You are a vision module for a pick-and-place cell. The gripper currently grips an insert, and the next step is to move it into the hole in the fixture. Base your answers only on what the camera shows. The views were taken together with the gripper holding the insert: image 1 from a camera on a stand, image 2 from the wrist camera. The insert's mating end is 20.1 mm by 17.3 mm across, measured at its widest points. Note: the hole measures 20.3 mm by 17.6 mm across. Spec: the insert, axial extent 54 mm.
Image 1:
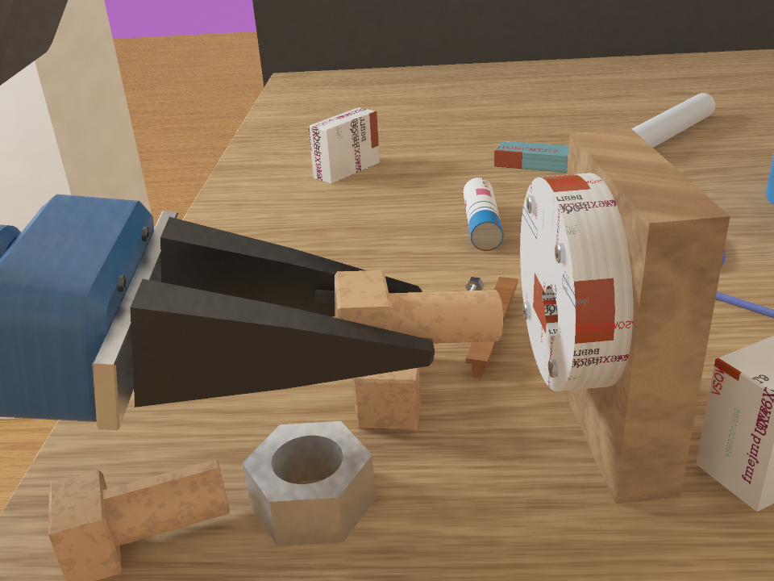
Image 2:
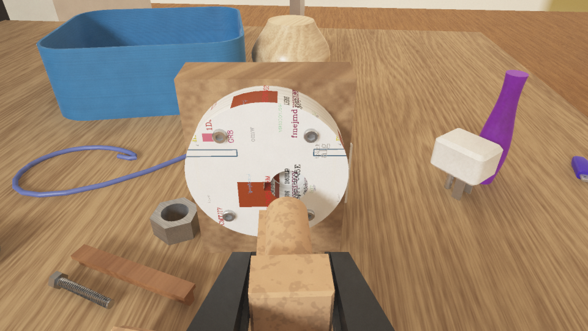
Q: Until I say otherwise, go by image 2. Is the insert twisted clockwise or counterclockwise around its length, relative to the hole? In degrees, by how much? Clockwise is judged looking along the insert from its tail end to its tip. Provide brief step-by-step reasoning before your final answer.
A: Across its tip, its midline runs from (263, 213) to (309, 212)
Matched to the hole, that would run from (263, 213) to (309, 212)
So it's rolled about 0°
Answer: 0 degrees
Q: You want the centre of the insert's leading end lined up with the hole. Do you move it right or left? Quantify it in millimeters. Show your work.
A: Tip at (286, 213), hole at (289, 186)
Gap along the axis ≈ 18.0 mm
Pushed straight in, it lands at (286, 187)
Its miss has a component of 2.4 px left
Scale that way ≈ 2.18 px/mm
Offset = 2.4 / 2.18 = 1.1 mm
Answer: right, 1.1 mm
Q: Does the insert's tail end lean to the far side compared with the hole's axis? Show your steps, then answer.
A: If it were straight, the insert would be seen about 41° from end-on
It's seen about 36° from end-on
Its tail end leans 41 - 36 = 5° to the near side, so its tip points to the far side
Answer: no
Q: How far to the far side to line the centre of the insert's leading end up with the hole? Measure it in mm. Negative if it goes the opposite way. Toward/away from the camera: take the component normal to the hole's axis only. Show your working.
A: Image 2: tip at (286, 213), hole at (289, 186)
Image 1: tip at (497, 315), hole at (551, 311)
Let g be the gap along the axis, d the offset away from image 2's camera, and s the offset to the right in image 2
s ≈ -1.1 mm
In image 2 it looks 11.1 mm out along the axis: 0.6 g + 0.8 d = 11.1
In image 1 it looks 17.8 mm out along the axis: 0.97 g + 0.13 d - 0.21 s = 17.8
Solving: g = 18.1 mm, d = 0.3 mm
Answer: -0.3
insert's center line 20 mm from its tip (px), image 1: (438, 317)
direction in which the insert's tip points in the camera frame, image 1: [1.00, -0.03, 0.09]
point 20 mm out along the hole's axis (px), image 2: (289, 215)
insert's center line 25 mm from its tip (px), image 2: (288, 254)
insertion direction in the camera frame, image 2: [-0.01, -0.55, 0.84]
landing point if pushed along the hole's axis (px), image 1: (550, 310)
